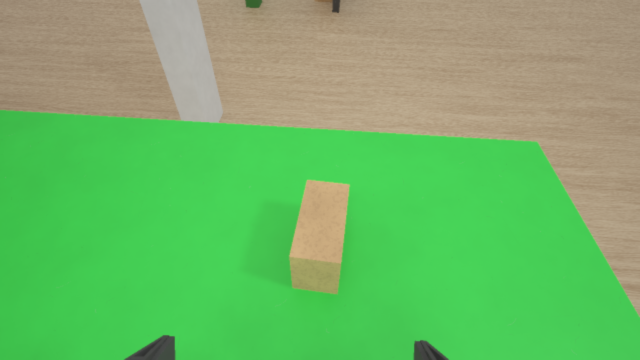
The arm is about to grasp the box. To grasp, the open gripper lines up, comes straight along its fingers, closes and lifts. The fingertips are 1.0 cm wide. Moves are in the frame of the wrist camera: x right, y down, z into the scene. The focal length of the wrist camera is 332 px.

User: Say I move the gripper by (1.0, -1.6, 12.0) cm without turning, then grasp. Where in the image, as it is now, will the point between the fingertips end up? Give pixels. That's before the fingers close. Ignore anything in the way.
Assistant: (320, 247)

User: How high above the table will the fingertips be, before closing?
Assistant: 5.1 cm

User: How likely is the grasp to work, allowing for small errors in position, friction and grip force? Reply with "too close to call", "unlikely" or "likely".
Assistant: likely

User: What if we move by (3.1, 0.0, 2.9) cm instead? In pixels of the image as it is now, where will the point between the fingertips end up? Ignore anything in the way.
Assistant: (363, 318)

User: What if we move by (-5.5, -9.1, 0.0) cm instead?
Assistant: (154, 117)

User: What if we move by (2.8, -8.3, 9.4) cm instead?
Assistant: (346, 155)
